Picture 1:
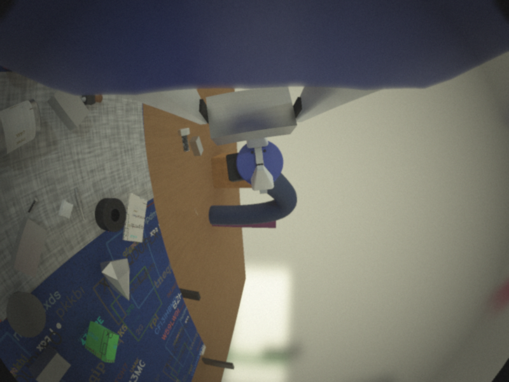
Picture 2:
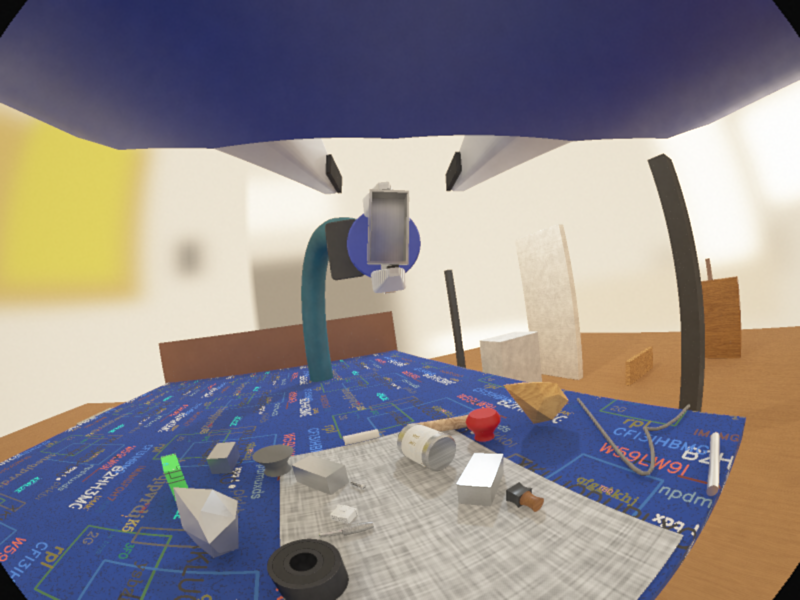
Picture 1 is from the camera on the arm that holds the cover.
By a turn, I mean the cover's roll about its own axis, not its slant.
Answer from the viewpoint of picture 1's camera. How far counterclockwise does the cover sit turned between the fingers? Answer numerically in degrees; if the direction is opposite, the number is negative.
8
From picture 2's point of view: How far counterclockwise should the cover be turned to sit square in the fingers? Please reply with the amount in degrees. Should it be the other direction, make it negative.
8
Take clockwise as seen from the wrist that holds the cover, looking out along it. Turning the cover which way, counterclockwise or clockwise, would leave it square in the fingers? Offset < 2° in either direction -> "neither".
clockwise
